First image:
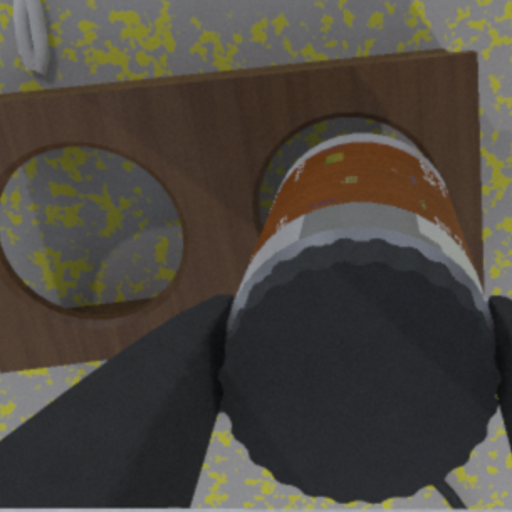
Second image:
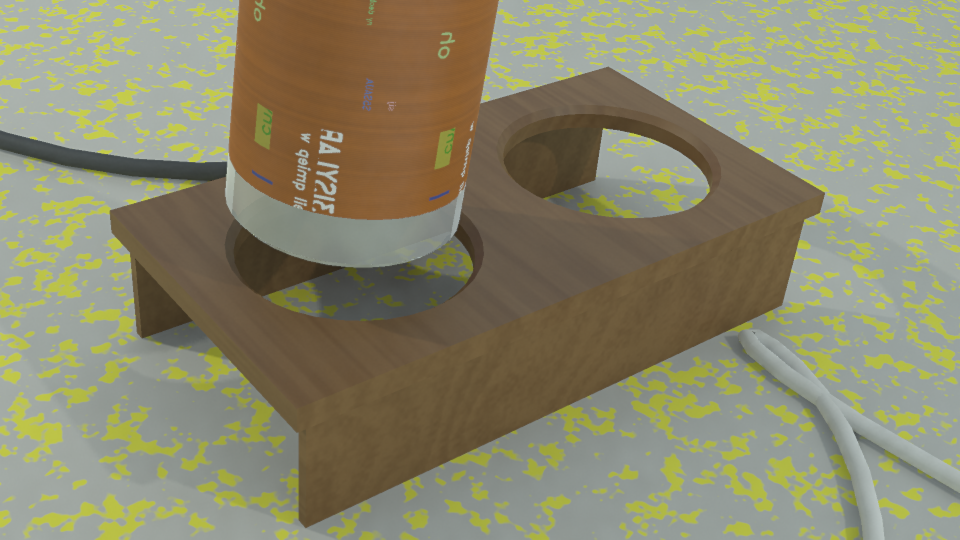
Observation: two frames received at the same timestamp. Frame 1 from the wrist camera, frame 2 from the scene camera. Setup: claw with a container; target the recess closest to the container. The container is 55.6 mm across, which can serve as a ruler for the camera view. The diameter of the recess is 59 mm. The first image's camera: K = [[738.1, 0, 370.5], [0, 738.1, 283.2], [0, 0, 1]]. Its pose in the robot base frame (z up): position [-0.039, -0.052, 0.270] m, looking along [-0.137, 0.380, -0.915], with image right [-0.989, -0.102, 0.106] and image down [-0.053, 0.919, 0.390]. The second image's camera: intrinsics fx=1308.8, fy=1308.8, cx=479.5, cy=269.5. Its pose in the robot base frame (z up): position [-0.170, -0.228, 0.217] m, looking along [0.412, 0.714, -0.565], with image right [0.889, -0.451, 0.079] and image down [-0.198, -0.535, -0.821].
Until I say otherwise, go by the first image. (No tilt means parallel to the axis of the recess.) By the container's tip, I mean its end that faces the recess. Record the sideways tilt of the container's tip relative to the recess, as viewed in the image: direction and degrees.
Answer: Right, 5.7°
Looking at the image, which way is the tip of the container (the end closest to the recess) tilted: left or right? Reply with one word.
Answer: right
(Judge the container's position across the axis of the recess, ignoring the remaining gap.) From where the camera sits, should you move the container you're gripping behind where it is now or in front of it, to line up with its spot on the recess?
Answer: In front
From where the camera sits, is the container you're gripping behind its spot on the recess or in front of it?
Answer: Behind
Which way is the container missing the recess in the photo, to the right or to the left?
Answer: It's missing it to the right.
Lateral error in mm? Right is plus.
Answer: 3.3 mm
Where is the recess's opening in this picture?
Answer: (349, 209)
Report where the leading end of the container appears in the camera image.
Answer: (363, 220)
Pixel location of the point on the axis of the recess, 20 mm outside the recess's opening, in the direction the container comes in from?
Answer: (354, 229)
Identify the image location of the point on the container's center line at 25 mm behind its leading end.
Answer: (362, 248)
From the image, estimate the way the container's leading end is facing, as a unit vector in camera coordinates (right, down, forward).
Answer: [0.00, -0.39, 0.92]
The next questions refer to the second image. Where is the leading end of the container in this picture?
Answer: (342, 209)
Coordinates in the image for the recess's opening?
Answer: (355, 243)
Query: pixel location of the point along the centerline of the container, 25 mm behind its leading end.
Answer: (354, 115)
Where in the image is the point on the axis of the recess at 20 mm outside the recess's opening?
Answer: (357, 172)
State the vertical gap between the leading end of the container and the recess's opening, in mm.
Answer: 10.4 mm
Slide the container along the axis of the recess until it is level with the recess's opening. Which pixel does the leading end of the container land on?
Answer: (342, 245)
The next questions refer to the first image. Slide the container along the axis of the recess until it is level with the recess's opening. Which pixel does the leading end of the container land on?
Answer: (360, 210)
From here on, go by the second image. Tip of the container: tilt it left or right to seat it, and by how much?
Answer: Right by 5.1°
